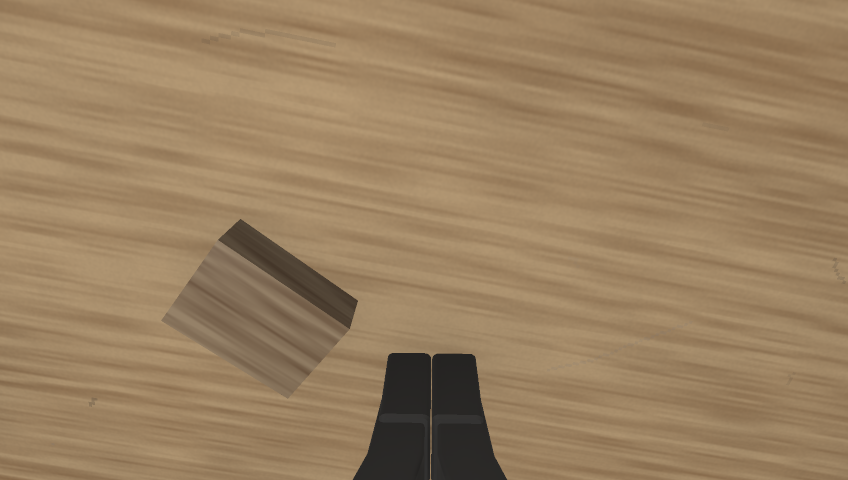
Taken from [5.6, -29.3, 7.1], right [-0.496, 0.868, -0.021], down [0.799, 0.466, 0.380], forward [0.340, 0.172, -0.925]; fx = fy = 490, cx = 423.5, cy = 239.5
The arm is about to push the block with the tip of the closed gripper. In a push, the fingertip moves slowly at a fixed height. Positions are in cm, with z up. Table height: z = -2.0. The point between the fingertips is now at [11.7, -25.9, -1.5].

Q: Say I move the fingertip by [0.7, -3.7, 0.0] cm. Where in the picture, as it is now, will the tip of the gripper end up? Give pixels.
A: [260, 331]

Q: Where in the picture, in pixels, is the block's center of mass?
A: [264, 310]

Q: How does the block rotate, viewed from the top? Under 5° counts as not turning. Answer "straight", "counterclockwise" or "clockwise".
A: clockwise
